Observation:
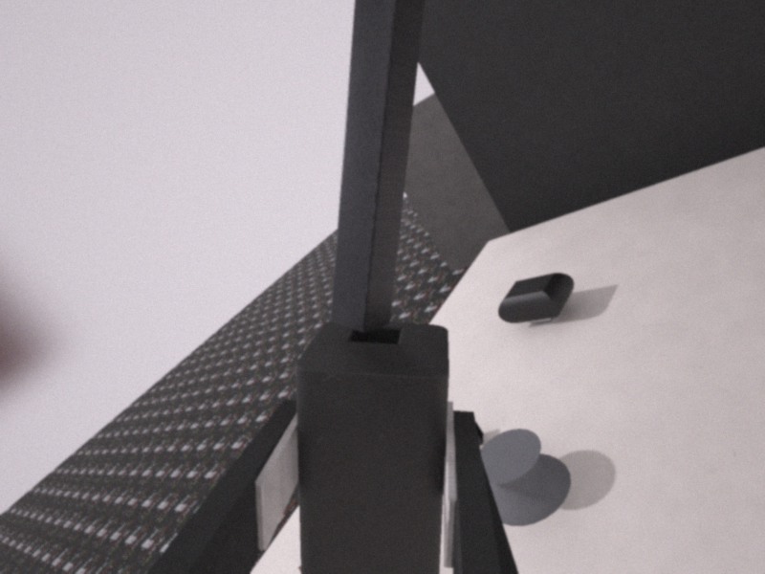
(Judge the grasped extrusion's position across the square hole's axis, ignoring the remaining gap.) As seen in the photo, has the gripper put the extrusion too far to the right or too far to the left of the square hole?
It has put it too far to the left.

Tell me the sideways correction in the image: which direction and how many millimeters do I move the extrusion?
Right, 3.6 mm

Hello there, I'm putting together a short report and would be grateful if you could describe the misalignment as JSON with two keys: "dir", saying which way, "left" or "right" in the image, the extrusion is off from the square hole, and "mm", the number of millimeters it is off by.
{"dir": "left", "mm": 3.6}

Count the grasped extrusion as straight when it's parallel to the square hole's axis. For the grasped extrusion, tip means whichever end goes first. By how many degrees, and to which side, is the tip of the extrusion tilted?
5° to the left

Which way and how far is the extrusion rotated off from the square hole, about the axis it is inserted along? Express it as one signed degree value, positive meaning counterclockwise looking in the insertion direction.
-29°

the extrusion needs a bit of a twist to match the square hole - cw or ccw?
ccw
